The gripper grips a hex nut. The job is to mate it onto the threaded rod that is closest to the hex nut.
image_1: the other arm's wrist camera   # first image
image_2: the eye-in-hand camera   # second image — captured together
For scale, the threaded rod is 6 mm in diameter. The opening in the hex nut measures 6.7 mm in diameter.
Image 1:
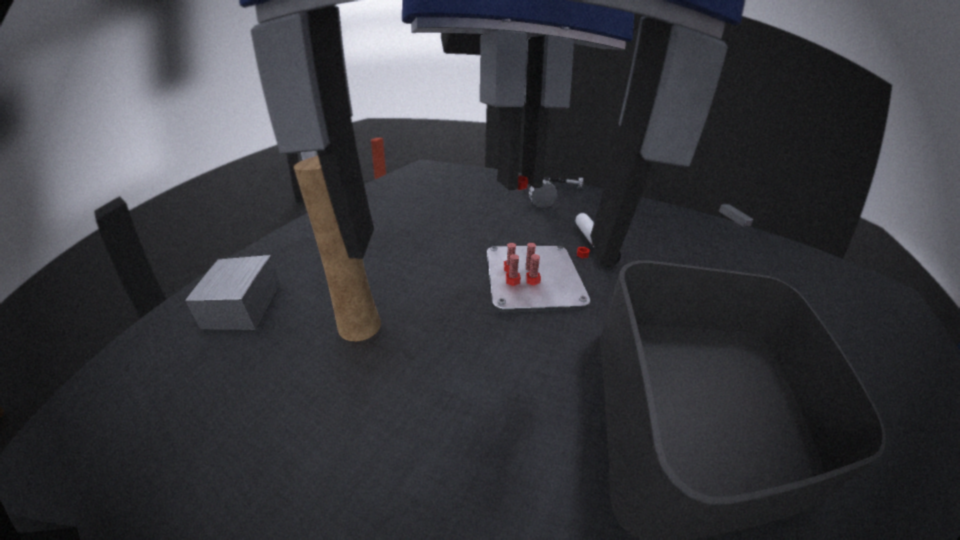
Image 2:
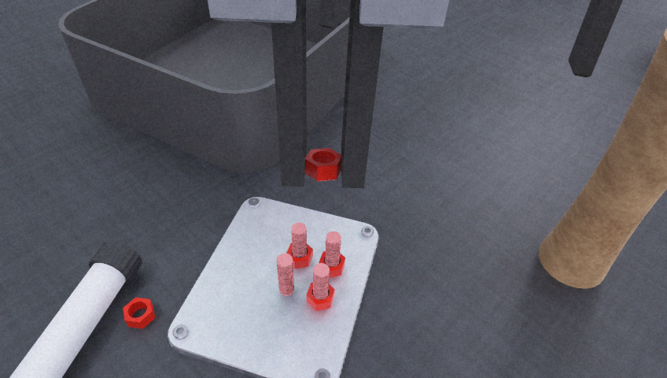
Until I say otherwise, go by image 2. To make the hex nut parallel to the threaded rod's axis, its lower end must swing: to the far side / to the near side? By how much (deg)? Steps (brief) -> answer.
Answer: If it were straight, the hex nut would be seen about 46° from end-on
It's seen about 58° from end-on
Its upper end leans 58 - 46 = 12° to the far side, so its lower end points to the near side
Answer: far side, 12 deg
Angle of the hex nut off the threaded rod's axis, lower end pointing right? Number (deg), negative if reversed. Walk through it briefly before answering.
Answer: Lower end at (323, 172)
10 mm back along its center line: (324, 141)
If it were straight, that would be at (324, 145)
The difference has a component of 0.1 px right
At about 3.61 px/mm, that's 0.1 / 3.61 = 0.0 mm
Its upper end leans asin(0.0 / 10) = 0° that way
Answer: 0
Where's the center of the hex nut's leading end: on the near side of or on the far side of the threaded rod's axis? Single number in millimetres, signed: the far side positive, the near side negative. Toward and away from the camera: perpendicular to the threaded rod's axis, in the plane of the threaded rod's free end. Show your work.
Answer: Image 2: lower end at (323, 172), threaded rod at (321, 269)
Image 1: lower end at (518, 186), threaded rod at (511, 244)
Let g be the gap along the axis, d the offset away from image 2's camera, and s the offset to the right in image 2
s ≈ -0.4 mm
In image 2 it looks 28.0 mm out along the axis: 0.56 g + 0.83 d = 28.0
In image 1 it looks 36.8 mm out along the axis: 0.87 g - 0.44 d - 0.2 s = 36.8
Solving: g = 44.2 mm, d = 3.9 mm
Answer: 3.9
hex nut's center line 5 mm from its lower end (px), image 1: (519, 179)
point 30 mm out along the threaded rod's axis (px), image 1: (514, 204)
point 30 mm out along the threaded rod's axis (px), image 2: (323, 214)
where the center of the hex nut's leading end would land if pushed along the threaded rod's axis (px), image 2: (320, 260)
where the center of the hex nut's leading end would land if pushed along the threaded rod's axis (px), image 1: (514, 247)
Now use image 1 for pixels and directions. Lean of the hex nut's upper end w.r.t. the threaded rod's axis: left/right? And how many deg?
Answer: right, 5 deg
